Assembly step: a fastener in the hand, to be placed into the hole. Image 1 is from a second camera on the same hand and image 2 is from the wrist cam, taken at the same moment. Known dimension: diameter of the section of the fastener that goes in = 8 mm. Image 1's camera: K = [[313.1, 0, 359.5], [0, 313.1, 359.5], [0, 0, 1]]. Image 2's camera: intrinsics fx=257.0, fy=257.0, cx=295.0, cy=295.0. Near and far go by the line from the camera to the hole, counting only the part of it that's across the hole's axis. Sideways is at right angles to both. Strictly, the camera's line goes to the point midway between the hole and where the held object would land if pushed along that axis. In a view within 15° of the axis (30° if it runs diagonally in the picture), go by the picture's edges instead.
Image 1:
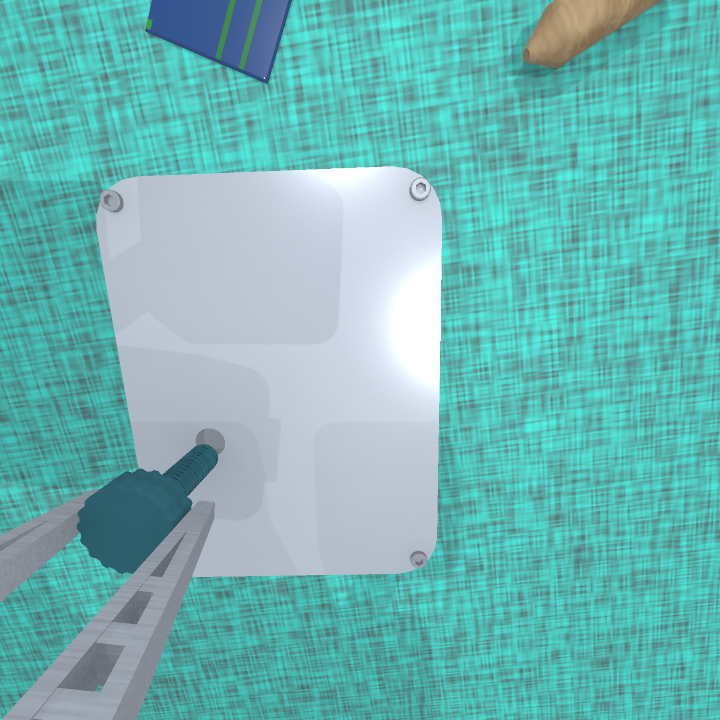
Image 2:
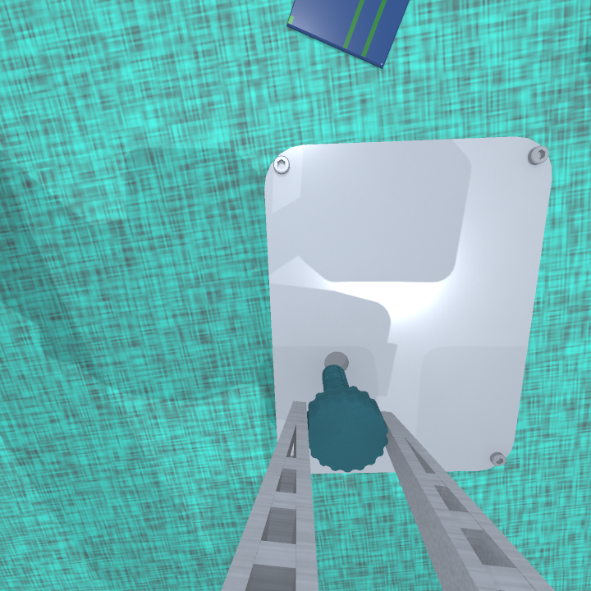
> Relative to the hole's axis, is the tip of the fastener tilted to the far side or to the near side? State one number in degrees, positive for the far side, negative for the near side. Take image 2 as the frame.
-1
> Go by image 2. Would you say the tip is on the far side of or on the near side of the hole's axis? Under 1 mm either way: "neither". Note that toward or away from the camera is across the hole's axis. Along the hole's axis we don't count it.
far side
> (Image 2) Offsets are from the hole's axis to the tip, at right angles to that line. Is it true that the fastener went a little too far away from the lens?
Yes
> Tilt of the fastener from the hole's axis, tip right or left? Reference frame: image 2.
right
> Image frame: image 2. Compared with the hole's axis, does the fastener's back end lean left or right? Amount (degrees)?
left, 2°
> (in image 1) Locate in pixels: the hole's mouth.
(210, 442)
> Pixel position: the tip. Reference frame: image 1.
(205, 456)
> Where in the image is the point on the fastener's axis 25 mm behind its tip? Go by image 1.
(140, 519)
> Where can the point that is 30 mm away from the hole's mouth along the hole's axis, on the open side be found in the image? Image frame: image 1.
(133, 513)
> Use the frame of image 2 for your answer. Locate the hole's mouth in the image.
(336, 363)
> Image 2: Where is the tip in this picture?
(333, 374)
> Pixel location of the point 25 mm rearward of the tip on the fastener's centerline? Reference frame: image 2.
(344, 426)
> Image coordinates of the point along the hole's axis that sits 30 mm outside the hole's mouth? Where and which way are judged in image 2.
(355, 421)
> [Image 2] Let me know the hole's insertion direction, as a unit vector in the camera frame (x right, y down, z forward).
[0.01, -0.19, 0.98]
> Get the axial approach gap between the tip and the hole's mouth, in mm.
1.3 mm
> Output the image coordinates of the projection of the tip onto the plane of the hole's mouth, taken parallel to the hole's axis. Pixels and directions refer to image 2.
(332, 372)
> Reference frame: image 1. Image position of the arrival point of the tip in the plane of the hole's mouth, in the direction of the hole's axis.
(207, 454)
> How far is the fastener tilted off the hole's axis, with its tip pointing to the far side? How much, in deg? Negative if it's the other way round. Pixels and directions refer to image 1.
-2
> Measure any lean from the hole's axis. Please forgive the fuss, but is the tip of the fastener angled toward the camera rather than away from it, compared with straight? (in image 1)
Yes
